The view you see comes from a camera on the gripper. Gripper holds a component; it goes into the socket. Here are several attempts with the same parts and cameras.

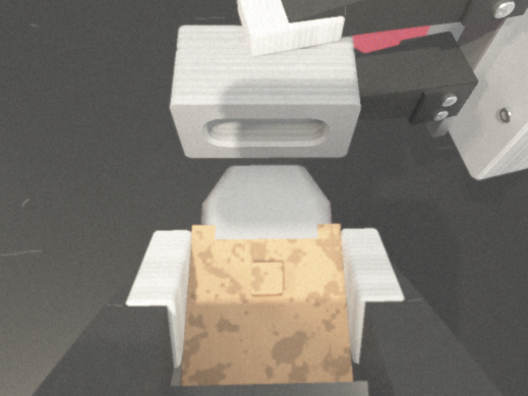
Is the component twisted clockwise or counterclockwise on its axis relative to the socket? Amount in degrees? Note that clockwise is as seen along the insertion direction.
0 deg
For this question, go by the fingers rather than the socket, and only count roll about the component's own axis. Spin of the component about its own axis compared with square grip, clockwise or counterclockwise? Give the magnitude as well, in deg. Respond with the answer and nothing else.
0 deg
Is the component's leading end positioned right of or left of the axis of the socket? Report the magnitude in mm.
0.0 mm
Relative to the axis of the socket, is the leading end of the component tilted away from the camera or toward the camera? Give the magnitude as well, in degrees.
0 deg
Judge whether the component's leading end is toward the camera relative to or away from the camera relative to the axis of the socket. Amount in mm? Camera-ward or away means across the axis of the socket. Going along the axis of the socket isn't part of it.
0.0 mm
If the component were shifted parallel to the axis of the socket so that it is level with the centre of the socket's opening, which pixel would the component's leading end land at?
(266, 133)
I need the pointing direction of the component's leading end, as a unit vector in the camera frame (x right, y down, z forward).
[-0.02, -0.88, 0.47]

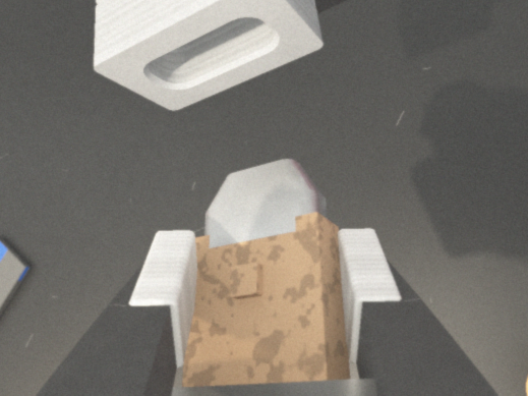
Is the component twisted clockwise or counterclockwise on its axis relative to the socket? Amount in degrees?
Clockwise, 1 deg
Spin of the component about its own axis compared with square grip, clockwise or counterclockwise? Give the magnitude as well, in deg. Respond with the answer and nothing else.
Counterclockwise, 31 deg
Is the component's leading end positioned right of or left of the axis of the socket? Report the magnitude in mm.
Right, 9.0 mm
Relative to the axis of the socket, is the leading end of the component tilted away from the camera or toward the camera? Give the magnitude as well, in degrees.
Away, 5 deg
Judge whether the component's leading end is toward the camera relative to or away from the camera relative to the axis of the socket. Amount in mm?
Away, 18.4 mm
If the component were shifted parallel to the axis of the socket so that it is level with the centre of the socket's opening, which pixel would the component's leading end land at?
(255, 98)
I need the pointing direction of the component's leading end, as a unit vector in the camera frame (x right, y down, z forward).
[-0.02, -0.88, 0.47]

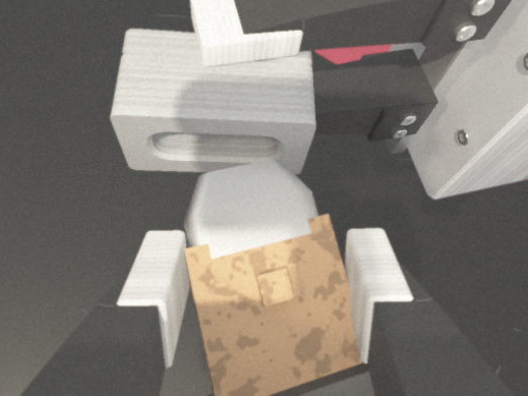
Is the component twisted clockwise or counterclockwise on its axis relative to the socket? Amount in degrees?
Clockwise, 3 deg
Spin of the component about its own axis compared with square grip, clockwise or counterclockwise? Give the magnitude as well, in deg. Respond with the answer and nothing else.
Clockwise, 10 deg
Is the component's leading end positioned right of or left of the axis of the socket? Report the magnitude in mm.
Right, 5.3 mm
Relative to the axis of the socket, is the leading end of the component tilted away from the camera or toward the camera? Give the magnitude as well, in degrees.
Toward, 12 deg
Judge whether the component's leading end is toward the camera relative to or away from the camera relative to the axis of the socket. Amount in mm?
Toward, 1.3 mm
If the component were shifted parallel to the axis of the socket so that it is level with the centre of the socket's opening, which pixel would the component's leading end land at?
(240, 146)
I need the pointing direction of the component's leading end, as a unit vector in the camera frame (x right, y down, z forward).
[-0.26, -0.94, 0.23]

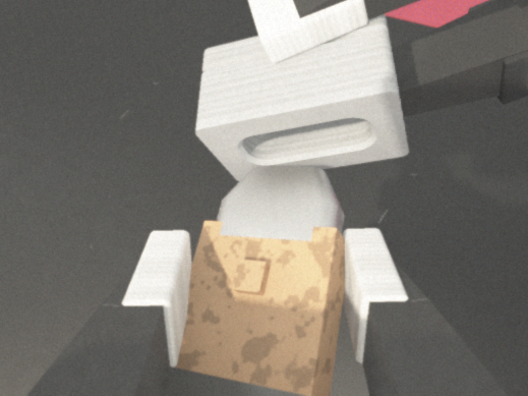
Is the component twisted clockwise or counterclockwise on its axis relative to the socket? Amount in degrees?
Counterclockwise, 3 deg
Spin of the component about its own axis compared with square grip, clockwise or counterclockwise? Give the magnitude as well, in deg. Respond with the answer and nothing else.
Counterclockwise, 24 deg
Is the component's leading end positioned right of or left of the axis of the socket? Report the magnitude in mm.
Left, 4.0 mm
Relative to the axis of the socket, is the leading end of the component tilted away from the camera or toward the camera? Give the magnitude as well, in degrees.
Toward, 3 deg
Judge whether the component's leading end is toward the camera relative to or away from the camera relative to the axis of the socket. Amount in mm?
Away, 8.0 mm
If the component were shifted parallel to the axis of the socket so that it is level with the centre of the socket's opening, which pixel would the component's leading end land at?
(288, 162)
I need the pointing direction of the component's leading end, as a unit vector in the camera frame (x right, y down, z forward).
[0.19, -0.87, 0.46]

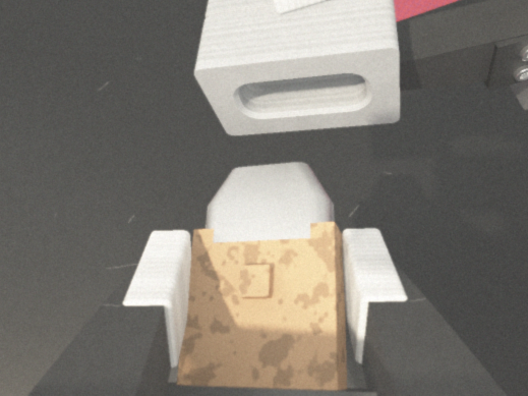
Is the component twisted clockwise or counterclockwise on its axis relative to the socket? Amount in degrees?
Counterclockwise, 4 deg
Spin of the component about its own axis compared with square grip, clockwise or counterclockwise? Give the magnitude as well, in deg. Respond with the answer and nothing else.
Counterclockwise, 18 deg
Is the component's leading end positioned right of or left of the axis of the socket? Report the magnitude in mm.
Left, 5.8 mm
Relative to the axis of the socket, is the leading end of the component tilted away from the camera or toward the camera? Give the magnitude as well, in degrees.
Toward, 6 deg
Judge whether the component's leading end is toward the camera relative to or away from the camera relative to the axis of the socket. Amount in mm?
Away, 11.6 mm
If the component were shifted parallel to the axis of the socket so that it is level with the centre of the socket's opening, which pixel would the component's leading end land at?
(274, 126)
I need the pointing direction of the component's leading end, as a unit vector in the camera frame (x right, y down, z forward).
[0.03, -0.90, 0.43]
